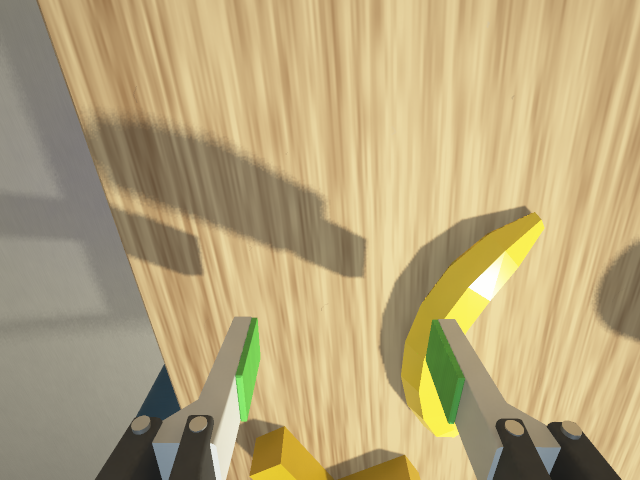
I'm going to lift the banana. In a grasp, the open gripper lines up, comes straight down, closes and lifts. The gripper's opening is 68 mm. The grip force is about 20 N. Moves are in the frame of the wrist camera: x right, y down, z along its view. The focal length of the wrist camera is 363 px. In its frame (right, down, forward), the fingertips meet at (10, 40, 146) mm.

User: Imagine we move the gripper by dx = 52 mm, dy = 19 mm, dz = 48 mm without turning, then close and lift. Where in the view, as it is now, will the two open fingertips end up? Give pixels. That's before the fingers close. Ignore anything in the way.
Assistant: (371, 350) and (498, 351)

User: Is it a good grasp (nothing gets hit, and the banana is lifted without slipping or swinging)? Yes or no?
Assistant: Yes

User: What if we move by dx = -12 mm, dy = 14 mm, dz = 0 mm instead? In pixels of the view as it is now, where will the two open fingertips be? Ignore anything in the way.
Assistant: (228, 373) and (397, 375)

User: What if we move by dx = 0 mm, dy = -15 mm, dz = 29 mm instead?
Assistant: (269, 291) and (410, 292)
